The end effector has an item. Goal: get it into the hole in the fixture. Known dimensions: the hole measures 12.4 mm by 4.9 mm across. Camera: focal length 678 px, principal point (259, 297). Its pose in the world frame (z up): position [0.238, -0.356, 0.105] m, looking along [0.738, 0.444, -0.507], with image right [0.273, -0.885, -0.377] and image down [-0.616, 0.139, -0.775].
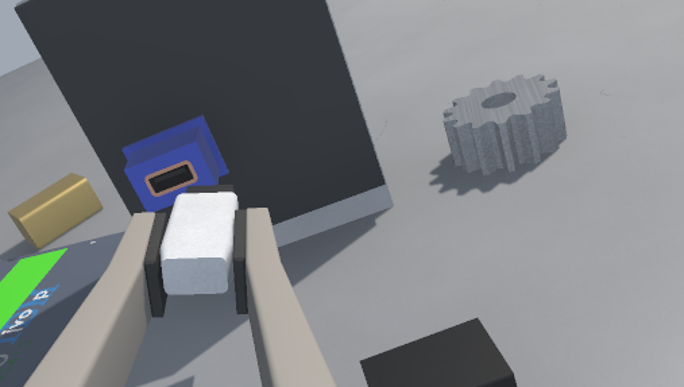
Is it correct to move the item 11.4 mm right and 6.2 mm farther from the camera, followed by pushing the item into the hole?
Not yet. That move goes the wrong way. Swing the item's back end 3° farther from the camera, pivoting on its tip. Twist it 20° counterclockwise, as seen from its back end. Shift the item 11.4 mm left and 6.2 mm farther from the camera. Then guide it straight in.

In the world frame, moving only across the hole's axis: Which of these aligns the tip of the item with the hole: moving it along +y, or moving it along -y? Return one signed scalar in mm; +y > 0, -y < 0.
12.3

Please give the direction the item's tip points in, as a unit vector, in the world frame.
[0.95, 0.31, -0.06]

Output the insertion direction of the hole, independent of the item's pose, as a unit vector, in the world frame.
[0.95, 0.30, 0.00]

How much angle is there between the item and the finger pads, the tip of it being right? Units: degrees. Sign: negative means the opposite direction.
1

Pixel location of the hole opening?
(171, 178)

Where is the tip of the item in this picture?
(211, 192)

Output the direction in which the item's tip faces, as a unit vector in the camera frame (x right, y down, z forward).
[0.01, -0.49, 0.87]

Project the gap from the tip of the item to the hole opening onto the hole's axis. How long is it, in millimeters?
17.1 mm

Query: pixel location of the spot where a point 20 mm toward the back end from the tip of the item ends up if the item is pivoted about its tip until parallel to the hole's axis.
(206, 228)

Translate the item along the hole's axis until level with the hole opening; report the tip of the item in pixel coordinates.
(214, 167)
